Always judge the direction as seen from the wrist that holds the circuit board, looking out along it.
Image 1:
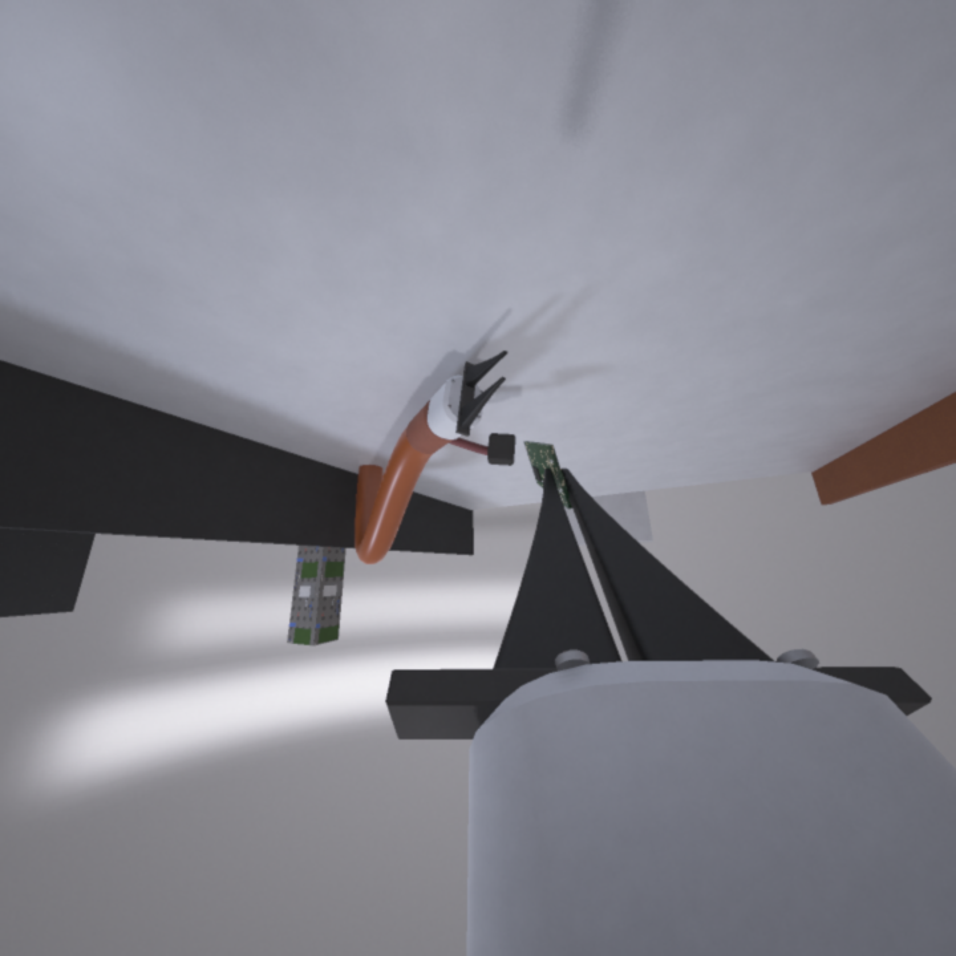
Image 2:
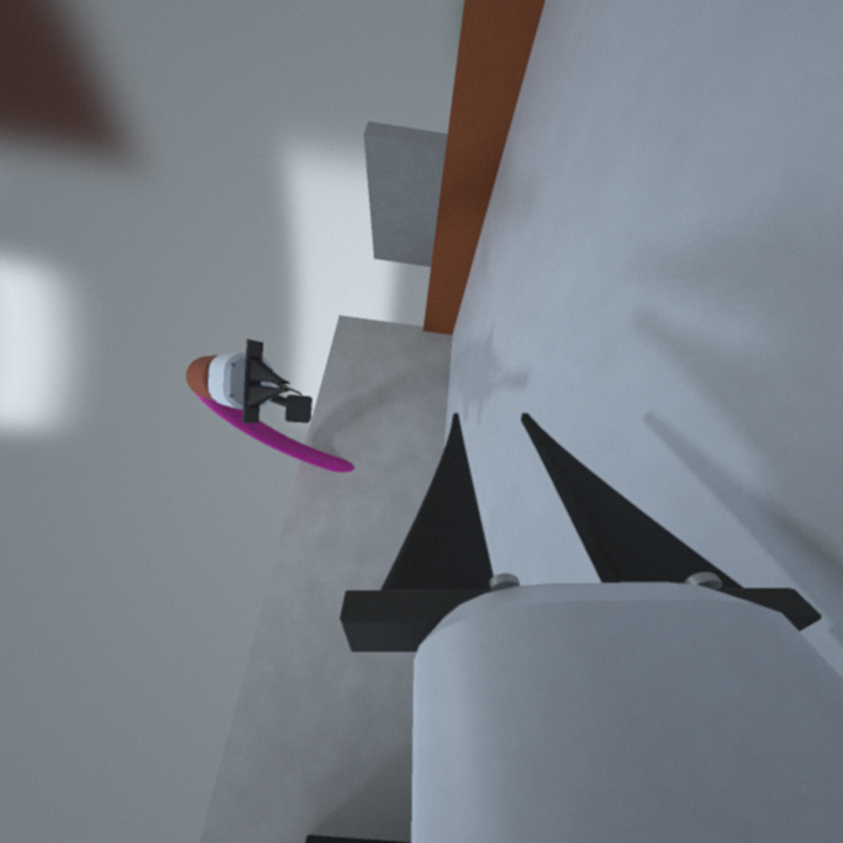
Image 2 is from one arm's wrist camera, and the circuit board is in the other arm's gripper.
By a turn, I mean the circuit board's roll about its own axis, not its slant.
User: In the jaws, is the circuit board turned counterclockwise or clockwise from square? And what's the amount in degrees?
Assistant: 18.8° counterclockwise
